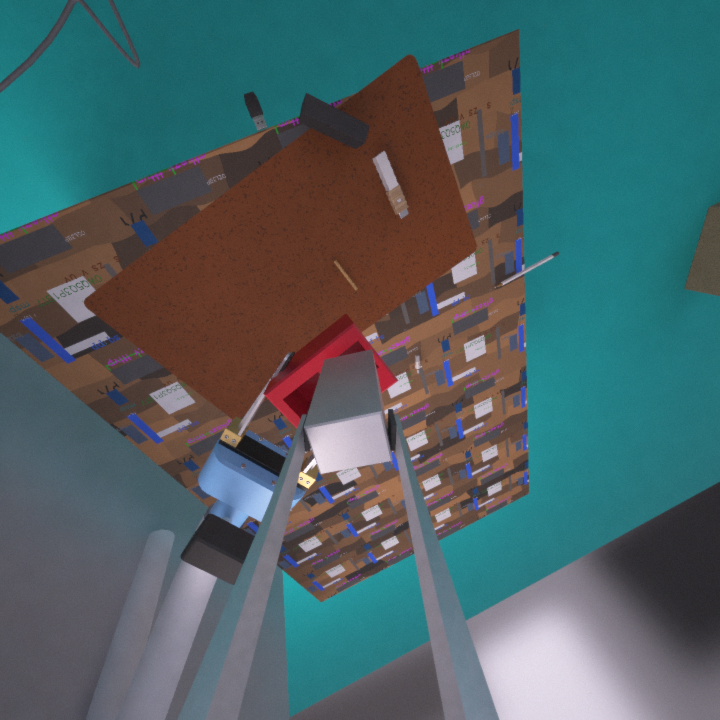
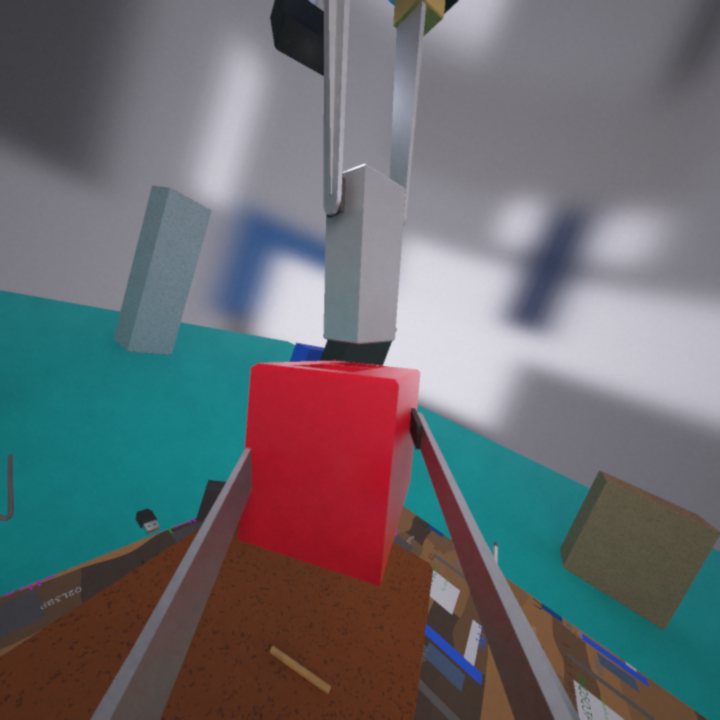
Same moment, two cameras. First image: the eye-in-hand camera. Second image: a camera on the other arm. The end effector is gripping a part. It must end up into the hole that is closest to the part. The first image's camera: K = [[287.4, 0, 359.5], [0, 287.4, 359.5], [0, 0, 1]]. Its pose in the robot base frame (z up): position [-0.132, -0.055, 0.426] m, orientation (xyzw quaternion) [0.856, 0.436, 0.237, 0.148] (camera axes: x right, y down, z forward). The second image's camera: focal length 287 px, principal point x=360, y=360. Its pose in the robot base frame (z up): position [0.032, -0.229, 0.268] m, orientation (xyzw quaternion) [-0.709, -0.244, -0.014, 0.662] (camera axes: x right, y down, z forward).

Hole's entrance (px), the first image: x=350, y=368
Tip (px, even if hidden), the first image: x=352, y=370
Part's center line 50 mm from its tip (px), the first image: x=351, y=406
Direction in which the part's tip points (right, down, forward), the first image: [-0.01, -0.35, 0.94]
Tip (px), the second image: x=359, y=340
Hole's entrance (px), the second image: x=360, y=365
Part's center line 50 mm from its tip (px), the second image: x=364, y=248
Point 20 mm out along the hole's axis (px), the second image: x=363, y=330
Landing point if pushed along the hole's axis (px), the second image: x=357, y=364
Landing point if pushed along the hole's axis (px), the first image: x=350, y=365

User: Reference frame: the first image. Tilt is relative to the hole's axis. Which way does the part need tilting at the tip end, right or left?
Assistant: Left

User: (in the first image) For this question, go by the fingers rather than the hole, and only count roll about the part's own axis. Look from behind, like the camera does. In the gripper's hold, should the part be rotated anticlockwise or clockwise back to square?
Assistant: It should be rotated clockwise by 12.1 degrees.

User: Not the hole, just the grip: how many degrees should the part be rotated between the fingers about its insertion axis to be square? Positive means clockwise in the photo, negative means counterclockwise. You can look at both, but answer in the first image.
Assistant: 12.1°

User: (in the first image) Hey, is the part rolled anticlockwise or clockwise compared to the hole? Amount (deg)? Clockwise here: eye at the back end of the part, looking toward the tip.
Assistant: Clockwise, 24.2 deg

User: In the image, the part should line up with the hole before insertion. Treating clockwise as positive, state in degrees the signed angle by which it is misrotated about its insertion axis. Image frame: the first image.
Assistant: +24.2°

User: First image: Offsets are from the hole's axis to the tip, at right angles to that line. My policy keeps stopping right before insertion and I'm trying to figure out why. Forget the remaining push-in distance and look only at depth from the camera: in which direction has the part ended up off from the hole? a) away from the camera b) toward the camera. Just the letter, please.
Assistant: b

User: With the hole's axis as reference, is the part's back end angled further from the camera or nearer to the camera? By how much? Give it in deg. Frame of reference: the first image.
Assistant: Further, 3.1 deg

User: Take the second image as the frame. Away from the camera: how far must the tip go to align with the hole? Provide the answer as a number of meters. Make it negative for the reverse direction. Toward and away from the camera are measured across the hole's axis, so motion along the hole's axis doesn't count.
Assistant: -0.0016

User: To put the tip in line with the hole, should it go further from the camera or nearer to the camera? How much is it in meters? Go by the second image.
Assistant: Nearer, 0.0016 m
